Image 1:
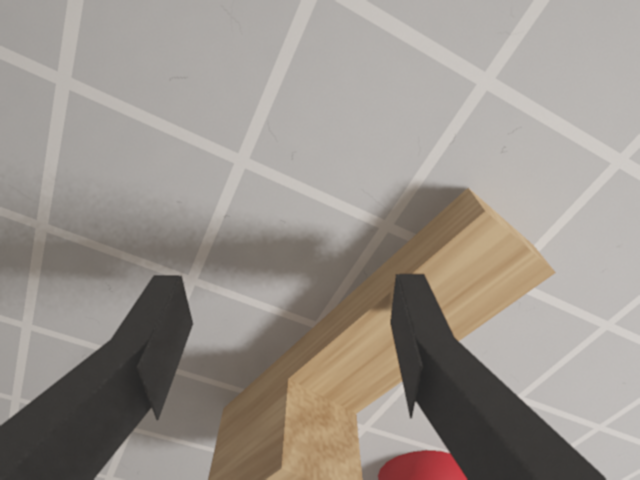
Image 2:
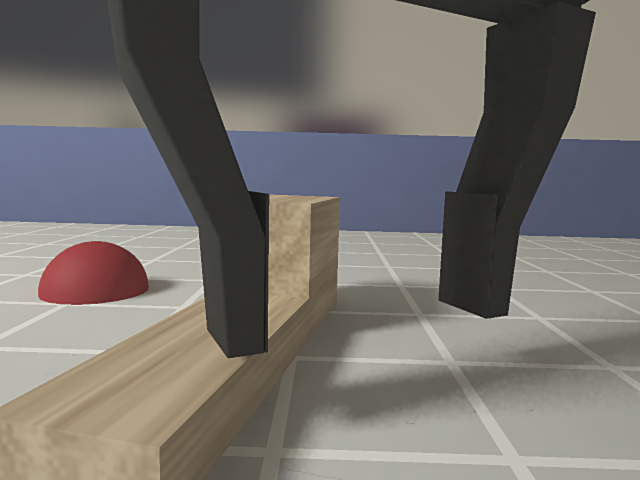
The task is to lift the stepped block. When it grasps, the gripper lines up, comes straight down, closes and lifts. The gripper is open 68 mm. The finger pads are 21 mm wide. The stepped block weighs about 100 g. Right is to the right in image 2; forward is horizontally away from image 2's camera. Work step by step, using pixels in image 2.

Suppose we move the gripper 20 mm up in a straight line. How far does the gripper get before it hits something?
Path of the gripper's tip: [368, 321] to [371, 250]
Height above the table: 23 mm to 43 mm
Nothing is in the way.
Answer: All the way
